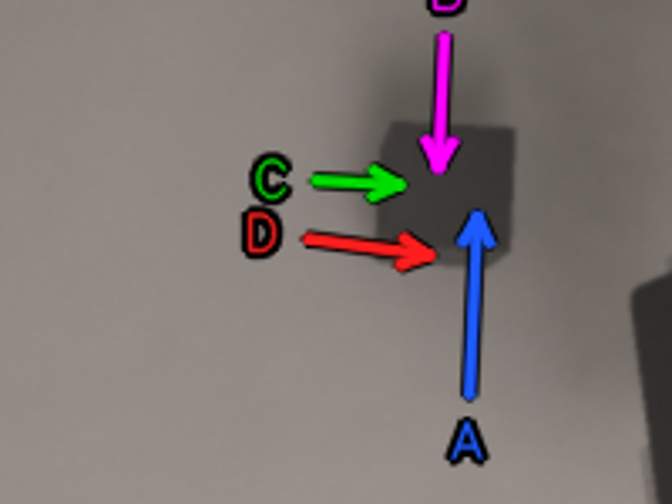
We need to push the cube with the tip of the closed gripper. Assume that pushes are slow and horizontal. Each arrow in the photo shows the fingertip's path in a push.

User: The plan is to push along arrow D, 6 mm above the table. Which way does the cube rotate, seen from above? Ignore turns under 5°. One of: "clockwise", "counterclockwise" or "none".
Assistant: counterclockwise
